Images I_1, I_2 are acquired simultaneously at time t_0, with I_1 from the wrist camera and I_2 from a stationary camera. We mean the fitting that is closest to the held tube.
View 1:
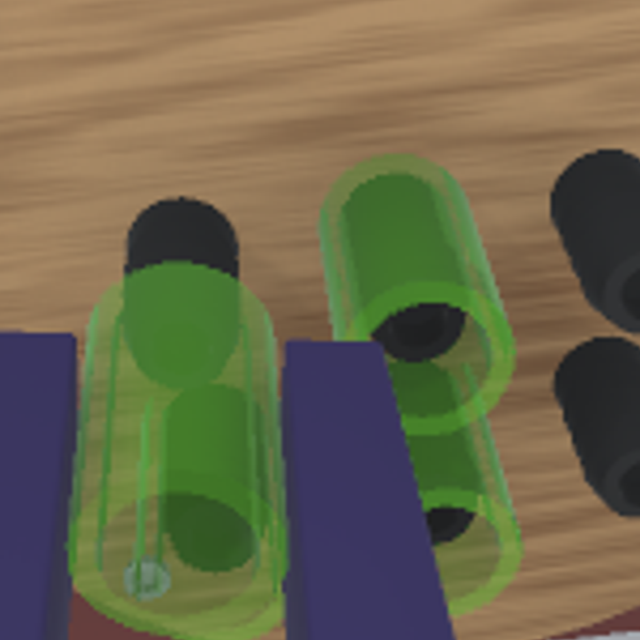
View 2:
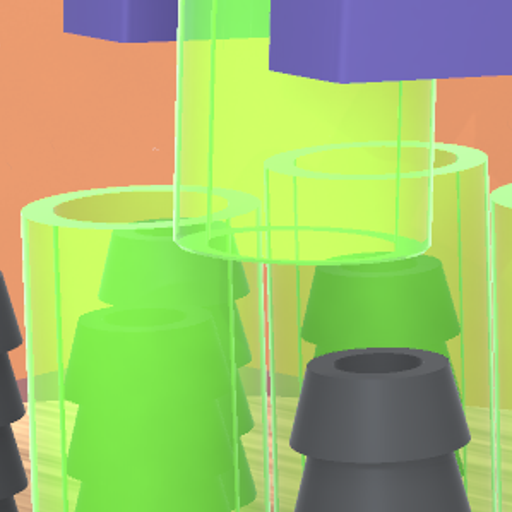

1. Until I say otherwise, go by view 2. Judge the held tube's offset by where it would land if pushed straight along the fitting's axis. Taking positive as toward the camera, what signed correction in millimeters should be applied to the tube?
-3.5 mm
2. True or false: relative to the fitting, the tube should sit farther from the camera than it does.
True
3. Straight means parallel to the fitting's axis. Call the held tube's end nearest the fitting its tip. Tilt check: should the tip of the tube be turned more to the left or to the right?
right
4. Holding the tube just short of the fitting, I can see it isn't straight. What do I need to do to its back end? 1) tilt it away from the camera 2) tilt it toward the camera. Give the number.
2
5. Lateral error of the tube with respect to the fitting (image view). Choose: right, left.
Left
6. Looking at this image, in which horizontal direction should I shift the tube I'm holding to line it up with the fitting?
To the right.
